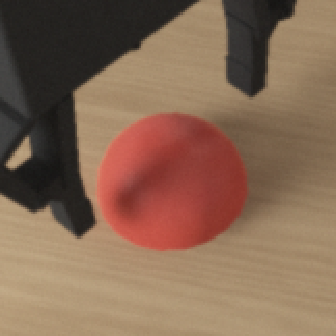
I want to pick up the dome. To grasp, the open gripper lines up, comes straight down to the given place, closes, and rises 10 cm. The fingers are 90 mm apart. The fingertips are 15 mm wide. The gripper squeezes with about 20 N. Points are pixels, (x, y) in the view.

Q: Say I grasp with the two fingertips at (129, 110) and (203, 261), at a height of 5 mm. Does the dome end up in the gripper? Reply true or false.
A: true
